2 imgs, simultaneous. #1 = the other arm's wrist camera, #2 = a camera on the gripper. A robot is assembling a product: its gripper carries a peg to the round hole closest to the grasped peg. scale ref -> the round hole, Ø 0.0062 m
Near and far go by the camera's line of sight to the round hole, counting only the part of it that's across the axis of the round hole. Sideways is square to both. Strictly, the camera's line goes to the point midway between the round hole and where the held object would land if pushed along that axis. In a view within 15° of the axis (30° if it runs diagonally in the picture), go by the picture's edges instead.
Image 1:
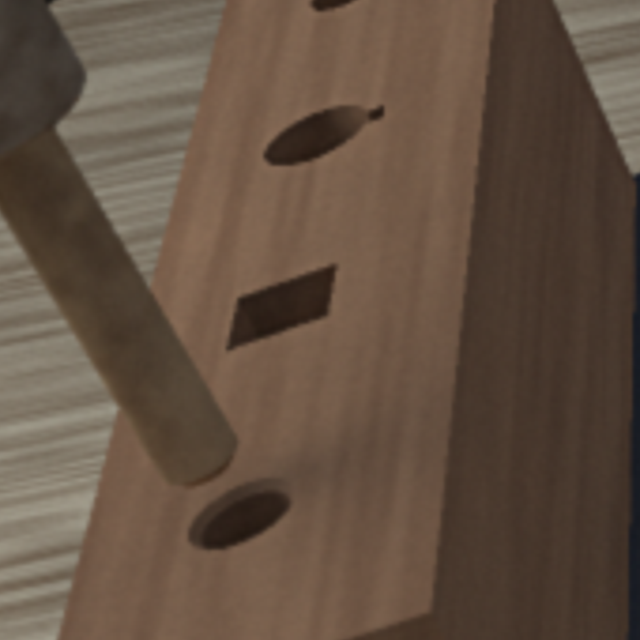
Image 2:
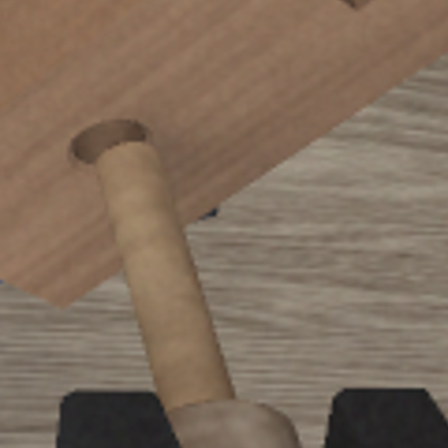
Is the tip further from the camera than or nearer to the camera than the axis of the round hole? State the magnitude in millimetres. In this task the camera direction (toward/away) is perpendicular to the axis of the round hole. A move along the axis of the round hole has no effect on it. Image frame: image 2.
nearer, 2.2 mm
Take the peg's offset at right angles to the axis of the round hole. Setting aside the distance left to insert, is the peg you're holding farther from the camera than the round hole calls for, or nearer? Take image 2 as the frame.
Nearer
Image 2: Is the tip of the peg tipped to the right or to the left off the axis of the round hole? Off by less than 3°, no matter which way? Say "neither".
neither
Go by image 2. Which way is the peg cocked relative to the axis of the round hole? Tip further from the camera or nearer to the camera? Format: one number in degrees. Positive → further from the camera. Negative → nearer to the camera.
1
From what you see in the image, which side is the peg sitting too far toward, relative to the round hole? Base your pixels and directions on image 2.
The right
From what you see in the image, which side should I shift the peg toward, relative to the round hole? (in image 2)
The left
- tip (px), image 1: (206, 469)
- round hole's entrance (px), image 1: (241, 513)
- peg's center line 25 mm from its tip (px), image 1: (13, 146)
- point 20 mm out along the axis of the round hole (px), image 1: (100, 255)
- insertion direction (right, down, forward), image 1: [0.33, 0.80, 0.50]
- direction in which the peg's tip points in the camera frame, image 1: [0.36, 0.78, 0.51]
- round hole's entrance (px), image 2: (110, 148)
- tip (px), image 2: (125, 155)
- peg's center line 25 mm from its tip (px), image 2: (203, 421)
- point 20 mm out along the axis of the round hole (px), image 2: (175, 350)
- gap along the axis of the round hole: 2.8 mm
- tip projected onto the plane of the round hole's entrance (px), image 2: (117, 129)
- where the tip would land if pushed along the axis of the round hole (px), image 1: (225, 503)
